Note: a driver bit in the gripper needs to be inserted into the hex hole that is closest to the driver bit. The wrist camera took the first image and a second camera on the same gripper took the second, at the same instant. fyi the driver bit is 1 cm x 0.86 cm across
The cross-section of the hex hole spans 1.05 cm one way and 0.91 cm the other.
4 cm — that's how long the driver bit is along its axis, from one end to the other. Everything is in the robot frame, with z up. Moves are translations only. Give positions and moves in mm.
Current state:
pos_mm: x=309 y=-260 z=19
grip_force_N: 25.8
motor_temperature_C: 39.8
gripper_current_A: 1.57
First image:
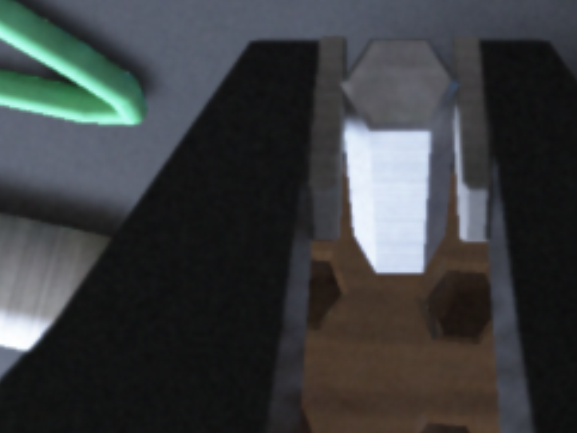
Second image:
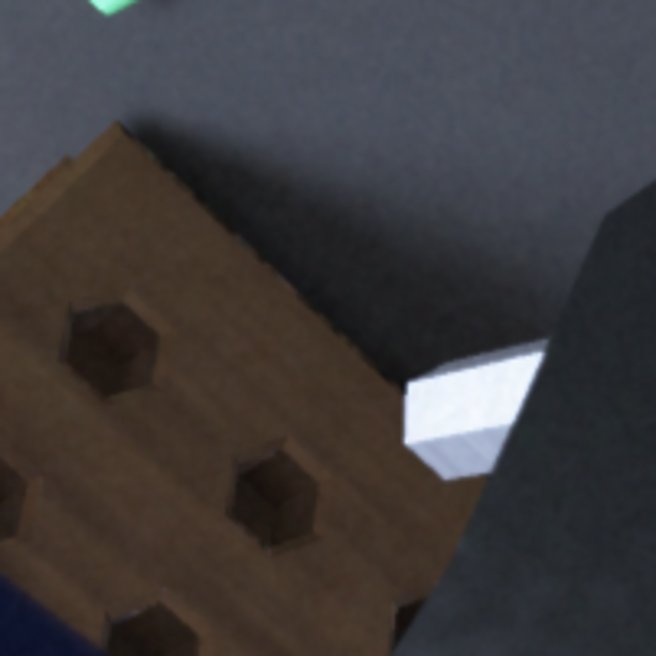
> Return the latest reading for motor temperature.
39.8 C
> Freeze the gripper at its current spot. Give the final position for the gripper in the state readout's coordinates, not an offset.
x=309 y=-260 z=19
